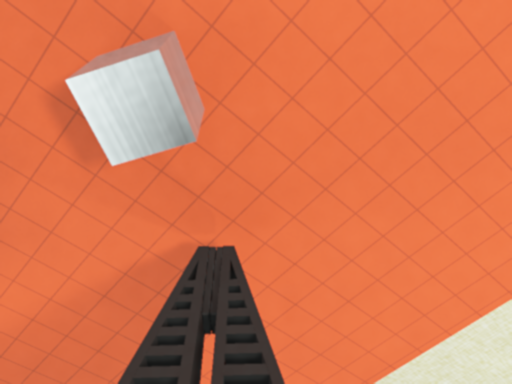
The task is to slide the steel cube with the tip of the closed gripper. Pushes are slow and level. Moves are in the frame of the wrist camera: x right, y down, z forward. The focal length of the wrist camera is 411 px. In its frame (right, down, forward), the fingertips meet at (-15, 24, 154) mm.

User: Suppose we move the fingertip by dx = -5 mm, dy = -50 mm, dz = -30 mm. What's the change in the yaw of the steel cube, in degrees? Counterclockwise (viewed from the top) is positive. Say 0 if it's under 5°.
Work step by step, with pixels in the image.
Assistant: The push goes from (217, 255) to (189, 104).
In the image, it goes mostly up.
The center of mass is at (144, 96).
The push's line passes right of the center of mass.
Pushing up, right of the center of mass, turns it counterclockwise.
Answer: 17

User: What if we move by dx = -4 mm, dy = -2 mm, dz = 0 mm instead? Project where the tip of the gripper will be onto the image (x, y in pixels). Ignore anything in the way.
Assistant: (205, 251)

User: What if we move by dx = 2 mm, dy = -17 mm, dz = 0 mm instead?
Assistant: (222, 209)
